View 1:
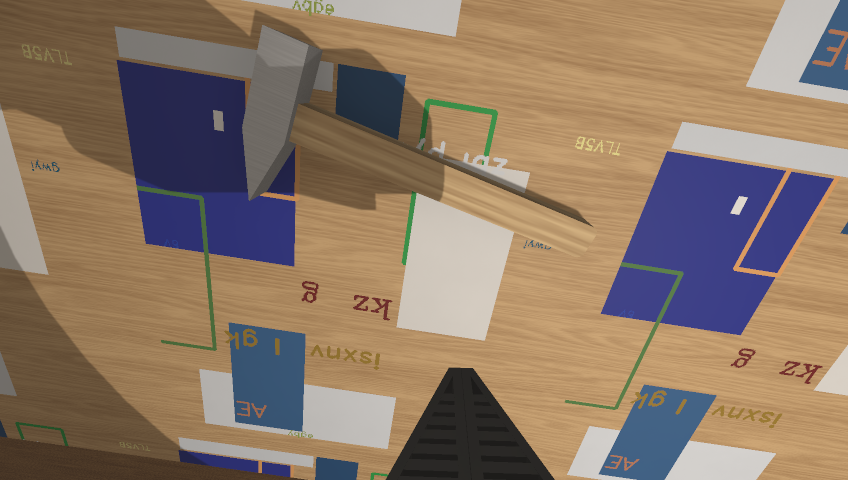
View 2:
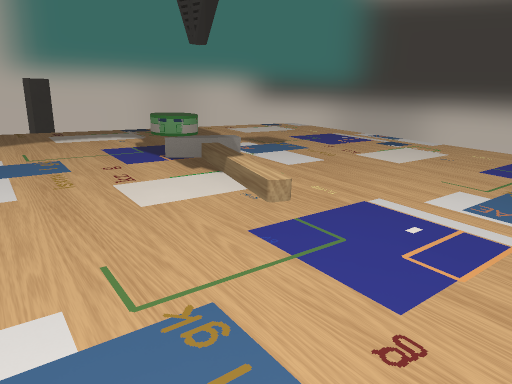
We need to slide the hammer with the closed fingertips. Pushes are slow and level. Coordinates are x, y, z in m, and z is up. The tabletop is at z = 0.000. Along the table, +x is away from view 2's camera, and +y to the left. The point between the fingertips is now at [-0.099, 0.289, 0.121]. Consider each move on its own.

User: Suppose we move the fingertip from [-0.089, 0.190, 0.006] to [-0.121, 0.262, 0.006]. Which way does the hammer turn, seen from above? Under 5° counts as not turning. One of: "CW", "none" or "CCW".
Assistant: CW

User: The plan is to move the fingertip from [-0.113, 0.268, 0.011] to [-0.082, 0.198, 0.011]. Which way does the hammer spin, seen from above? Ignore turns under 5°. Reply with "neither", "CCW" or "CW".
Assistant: CCW

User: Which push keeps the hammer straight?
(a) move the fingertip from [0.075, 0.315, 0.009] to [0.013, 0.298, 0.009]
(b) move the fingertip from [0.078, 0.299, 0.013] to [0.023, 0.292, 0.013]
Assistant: (b)

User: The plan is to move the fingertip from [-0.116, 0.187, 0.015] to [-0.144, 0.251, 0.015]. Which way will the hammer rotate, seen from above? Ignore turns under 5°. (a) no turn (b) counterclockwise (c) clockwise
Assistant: c

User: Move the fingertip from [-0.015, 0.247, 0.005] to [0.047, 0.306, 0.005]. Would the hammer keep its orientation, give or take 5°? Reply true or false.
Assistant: true

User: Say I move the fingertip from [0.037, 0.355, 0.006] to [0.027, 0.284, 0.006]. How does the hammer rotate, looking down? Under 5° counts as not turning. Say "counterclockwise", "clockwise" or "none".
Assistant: counterclockwise

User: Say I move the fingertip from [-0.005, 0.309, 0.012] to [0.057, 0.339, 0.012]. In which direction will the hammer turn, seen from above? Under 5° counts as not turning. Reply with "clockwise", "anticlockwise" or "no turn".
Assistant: clockwise

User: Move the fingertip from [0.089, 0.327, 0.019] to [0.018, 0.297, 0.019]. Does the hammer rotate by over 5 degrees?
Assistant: Yes.

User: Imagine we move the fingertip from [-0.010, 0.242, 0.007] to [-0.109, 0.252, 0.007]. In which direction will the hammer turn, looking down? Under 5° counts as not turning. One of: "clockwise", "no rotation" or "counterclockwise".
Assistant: clockwise
